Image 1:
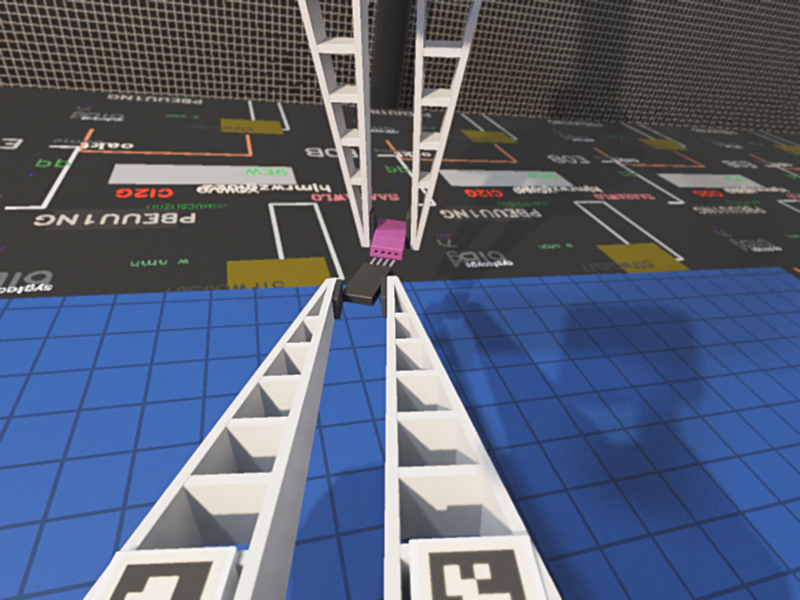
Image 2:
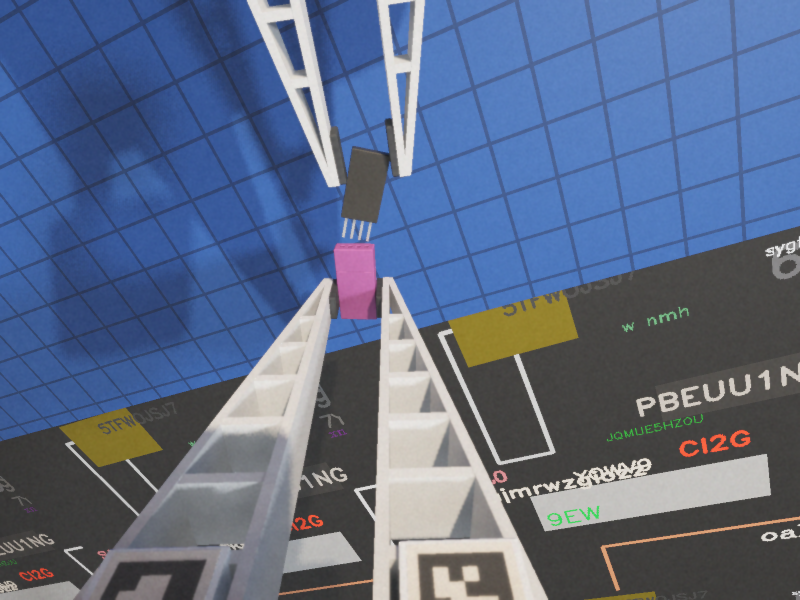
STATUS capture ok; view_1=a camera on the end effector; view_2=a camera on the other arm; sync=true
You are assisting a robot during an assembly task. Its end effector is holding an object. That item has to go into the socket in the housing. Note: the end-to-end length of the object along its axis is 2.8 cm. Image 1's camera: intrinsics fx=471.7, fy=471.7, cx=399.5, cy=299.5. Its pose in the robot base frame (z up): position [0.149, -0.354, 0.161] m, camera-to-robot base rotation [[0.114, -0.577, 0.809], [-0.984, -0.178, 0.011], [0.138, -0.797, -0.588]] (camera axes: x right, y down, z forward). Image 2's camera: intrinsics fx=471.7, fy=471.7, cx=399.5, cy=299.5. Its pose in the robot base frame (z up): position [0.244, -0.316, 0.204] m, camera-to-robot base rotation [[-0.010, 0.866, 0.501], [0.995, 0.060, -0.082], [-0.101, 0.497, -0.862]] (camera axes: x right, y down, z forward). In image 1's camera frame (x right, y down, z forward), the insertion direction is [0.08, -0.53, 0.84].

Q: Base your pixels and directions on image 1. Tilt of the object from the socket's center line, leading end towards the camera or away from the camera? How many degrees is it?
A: 6 degrees towards
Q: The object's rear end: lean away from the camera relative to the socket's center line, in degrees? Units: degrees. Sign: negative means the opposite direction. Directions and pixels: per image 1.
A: +6
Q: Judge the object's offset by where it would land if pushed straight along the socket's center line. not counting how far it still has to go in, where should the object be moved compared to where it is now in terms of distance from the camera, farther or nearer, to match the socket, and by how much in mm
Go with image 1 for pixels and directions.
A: nearer, 1.8 mm
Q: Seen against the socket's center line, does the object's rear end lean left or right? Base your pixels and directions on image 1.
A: Left
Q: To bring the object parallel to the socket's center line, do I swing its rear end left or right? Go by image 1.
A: Right
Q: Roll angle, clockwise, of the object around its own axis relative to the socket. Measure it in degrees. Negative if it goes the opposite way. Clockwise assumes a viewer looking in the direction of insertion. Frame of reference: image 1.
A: -9
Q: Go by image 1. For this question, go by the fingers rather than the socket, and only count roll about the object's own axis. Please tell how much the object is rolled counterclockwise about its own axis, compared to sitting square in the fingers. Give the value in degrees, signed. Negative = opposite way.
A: +1
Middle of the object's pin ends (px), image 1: (384, 259)
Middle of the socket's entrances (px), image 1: (386, 253)
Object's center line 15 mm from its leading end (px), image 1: (370, 280)
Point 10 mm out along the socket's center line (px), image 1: (383, 265)
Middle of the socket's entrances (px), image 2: (354, 246)
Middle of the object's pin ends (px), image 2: (355, 238)
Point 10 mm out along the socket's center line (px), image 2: (351, 216)
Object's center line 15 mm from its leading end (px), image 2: (363, 193)
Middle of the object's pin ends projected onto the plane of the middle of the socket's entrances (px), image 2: (355, 243)
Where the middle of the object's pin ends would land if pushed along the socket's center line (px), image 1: (385, 257)
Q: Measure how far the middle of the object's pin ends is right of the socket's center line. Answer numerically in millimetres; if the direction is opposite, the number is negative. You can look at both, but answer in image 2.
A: +0.5
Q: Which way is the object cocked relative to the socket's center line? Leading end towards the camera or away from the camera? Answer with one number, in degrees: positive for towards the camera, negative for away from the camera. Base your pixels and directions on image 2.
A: +2
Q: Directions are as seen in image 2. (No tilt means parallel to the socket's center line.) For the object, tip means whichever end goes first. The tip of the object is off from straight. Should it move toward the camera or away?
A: away
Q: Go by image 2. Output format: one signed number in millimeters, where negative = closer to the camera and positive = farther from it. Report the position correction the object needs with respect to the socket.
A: -1.7
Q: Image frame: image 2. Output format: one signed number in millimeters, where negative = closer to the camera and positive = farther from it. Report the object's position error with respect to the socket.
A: 1.7
